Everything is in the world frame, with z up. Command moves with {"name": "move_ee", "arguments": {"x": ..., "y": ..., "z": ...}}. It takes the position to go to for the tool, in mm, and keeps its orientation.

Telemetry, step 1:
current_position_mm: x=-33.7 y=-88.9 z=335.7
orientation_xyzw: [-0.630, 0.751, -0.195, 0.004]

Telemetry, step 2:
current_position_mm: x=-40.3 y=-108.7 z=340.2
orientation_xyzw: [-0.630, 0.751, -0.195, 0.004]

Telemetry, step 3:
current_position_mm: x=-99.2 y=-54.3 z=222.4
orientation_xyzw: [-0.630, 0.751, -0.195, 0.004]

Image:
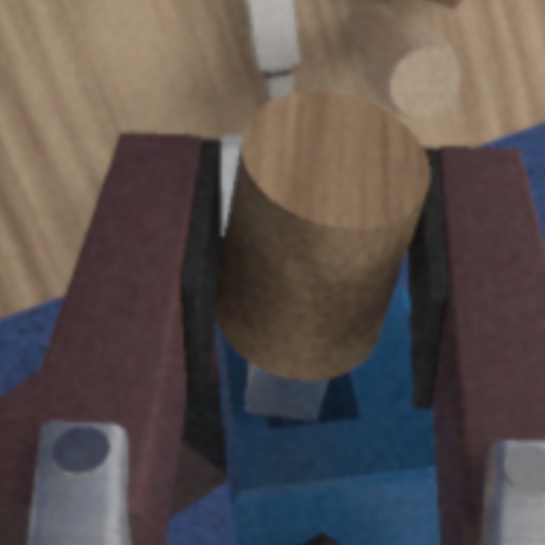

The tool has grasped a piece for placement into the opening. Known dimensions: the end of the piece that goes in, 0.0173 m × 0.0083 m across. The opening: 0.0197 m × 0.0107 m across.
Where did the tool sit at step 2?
x=-40.3 y=-108.7 z=340.2

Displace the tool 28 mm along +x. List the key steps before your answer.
Now at x=-99.2 y=-54.3 z=222.4
Move by x=28.0 y=0.0 z=0.0
x: -99.2 + 28.0 = -71.2
y: -54.3 + 0.0 = -54.3
z: 222.4 + 0.0 = 222.4
Answer: {"name": "move_ee", "arguments": {"x": -71.2, "y": -54.3, "z": 222.4}}
